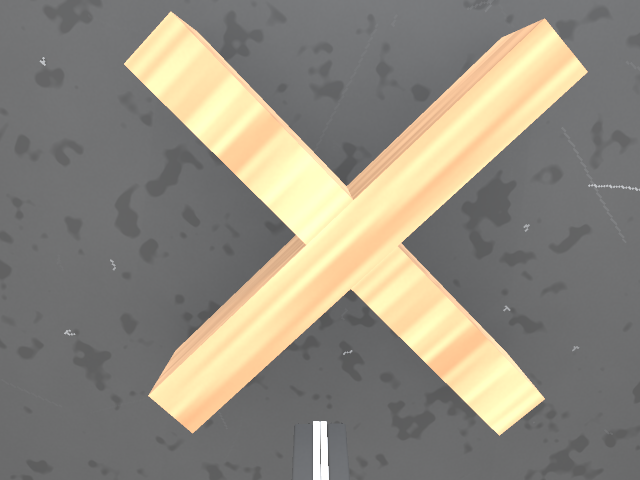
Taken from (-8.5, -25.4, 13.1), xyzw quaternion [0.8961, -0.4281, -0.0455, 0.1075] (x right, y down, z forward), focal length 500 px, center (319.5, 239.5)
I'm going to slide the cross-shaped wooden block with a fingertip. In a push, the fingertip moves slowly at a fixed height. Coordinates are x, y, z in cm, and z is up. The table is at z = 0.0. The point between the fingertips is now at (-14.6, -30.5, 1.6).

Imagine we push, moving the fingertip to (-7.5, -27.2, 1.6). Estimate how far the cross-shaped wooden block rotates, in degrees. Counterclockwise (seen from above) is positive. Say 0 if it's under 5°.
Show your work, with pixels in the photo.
The push goes from (320, 435) to (405, 139).
In the photo, it goes mostly up.
The center of mass is at (348, 233). Projected to the push's height, it's at (349, 237).
The push's line passes right of the center of mass.
Pushing up, right of the center of mass, turns it counterclockwise.
Answer: 27

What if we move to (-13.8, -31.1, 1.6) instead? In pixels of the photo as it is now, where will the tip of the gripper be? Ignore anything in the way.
(358, 427)

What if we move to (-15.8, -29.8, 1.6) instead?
(269, 451)
